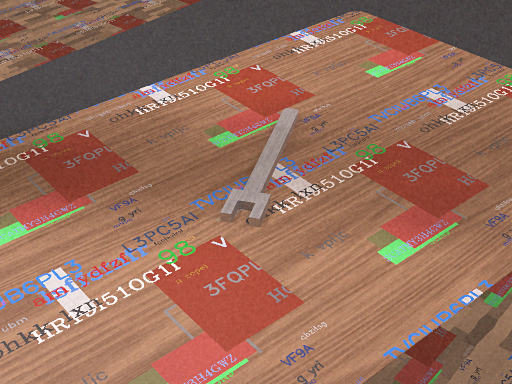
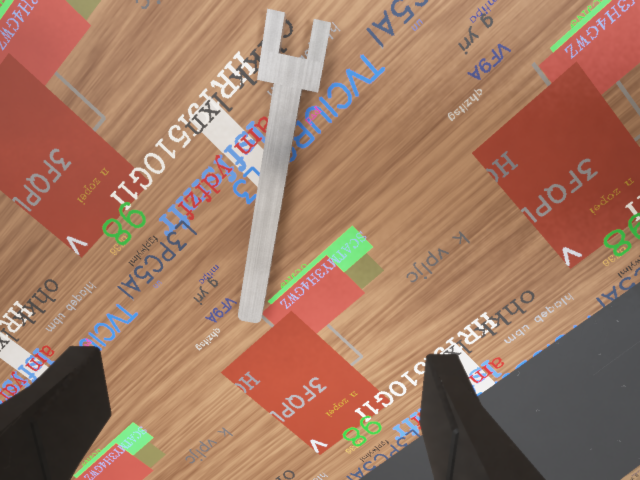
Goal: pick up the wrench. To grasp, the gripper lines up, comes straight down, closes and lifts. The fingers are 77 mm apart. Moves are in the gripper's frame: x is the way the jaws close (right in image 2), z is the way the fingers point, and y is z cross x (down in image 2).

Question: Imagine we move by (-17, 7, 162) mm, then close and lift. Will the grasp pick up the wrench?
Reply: Yes.

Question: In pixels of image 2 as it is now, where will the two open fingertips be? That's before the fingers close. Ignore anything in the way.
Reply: (211, 220) and (339, 222)
